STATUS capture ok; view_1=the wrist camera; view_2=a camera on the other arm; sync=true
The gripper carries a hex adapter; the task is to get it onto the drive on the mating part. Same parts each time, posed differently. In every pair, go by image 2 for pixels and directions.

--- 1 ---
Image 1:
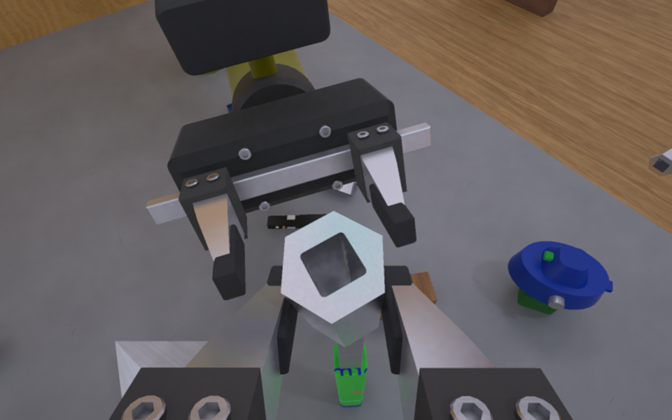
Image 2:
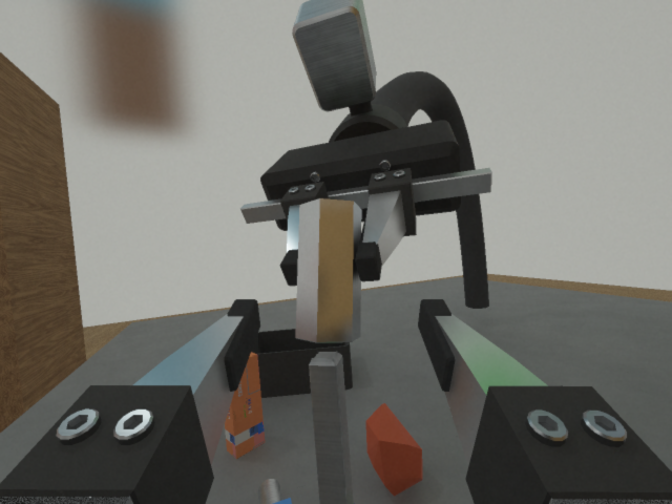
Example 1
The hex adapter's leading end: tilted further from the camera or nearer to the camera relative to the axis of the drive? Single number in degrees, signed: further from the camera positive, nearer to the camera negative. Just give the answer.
-9
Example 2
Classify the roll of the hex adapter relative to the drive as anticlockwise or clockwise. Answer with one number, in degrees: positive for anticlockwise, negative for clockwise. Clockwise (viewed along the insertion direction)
26
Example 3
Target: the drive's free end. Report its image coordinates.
x=325, y=354

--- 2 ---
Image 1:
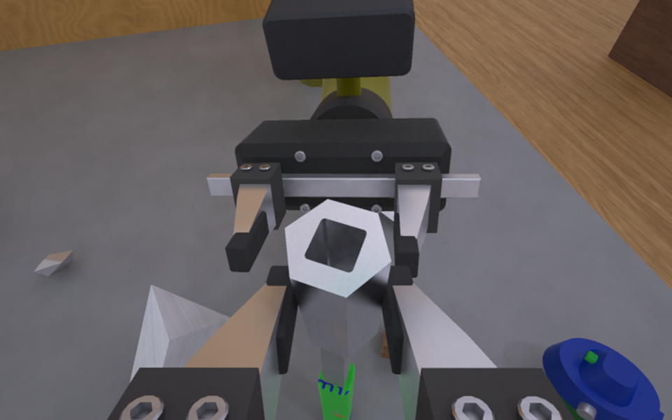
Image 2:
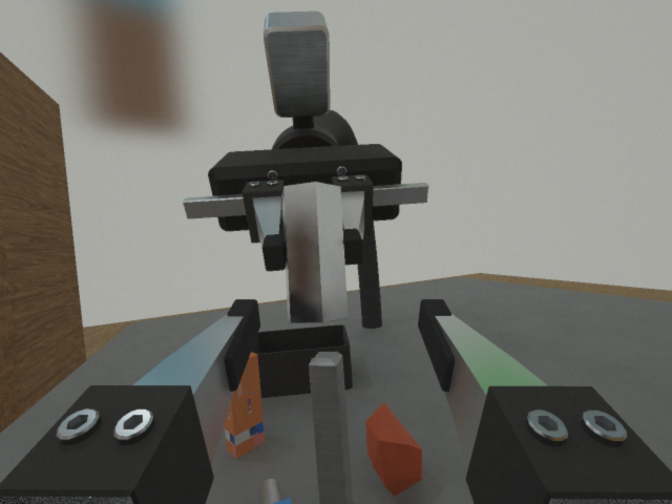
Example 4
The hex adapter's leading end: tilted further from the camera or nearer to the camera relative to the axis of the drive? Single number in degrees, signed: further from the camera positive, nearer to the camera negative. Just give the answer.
-5
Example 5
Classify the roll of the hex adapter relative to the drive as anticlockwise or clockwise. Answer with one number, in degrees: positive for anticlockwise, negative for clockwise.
-3
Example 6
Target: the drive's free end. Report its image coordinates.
x=325, y=354

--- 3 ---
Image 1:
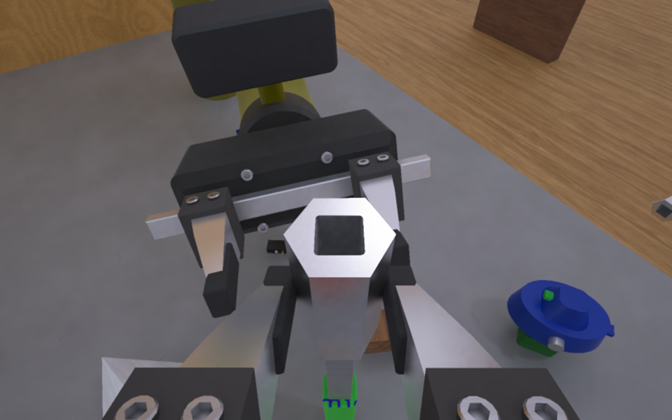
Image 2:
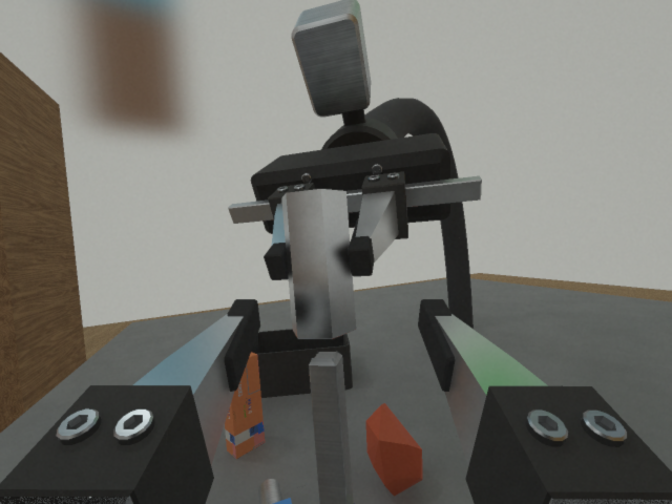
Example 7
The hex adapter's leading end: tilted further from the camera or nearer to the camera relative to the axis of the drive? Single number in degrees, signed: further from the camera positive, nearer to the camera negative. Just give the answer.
0
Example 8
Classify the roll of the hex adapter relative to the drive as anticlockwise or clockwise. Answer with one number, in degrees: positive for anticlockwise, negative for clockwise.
0
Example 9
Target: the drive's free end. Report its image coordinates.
x=325, y=354

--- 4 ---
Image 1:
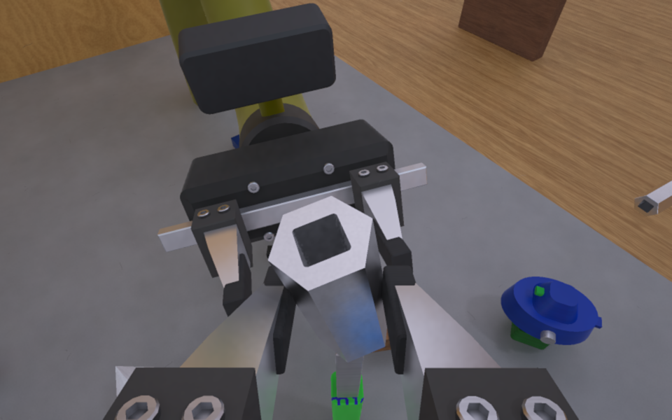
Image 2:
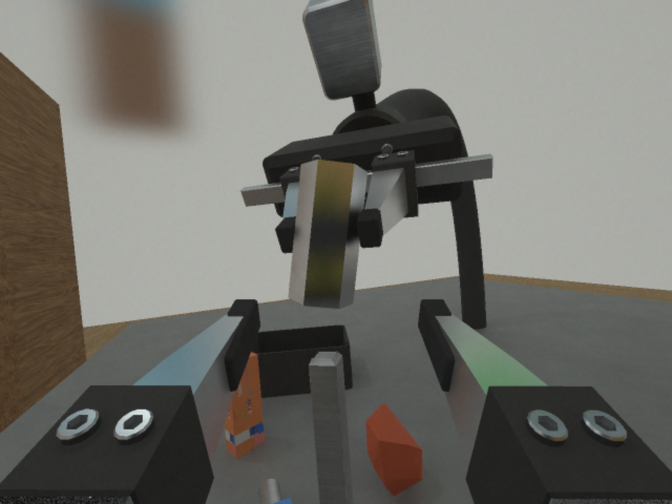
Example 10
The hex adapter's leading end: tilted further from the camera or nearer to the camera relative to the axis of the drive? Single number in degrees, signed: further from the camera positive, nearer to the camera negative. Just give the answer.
1
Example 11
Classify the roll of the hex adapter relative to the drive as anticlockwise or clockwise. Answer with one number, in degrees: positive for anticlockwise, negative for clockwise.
17
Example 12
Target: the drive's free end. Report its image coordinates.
x=325, y=354

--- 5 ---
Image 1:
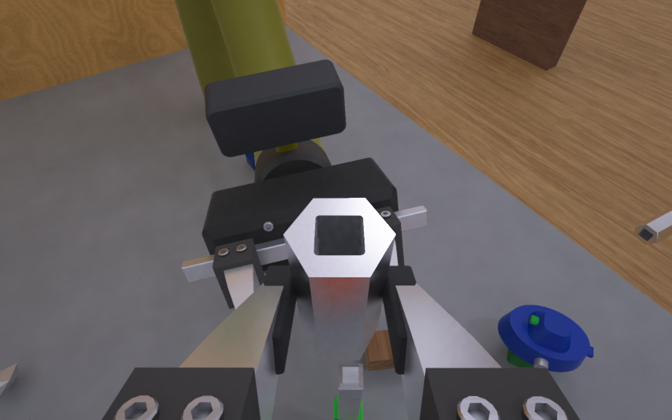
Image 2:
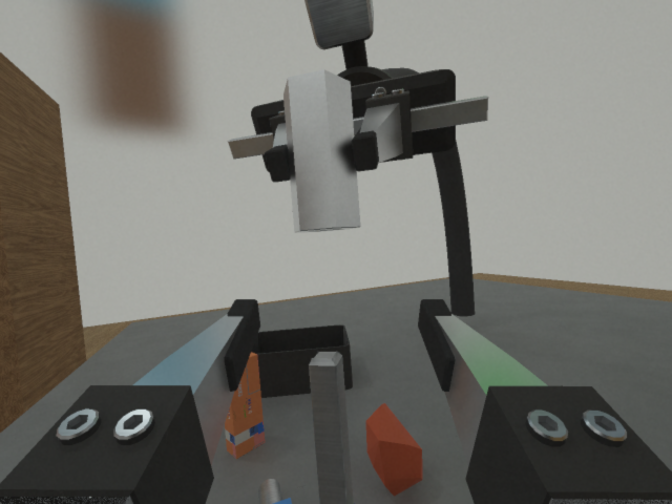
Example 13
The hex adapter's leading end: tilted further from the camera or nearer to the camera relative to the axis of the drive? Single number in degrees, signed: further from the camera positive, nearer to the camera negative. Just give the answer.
0
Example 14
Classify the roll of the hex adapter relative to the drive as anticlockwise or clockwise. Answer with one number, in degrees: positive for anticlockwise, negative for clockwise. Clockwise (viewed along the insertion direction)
0
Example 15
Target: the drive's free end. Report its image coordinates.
x=325, y=354
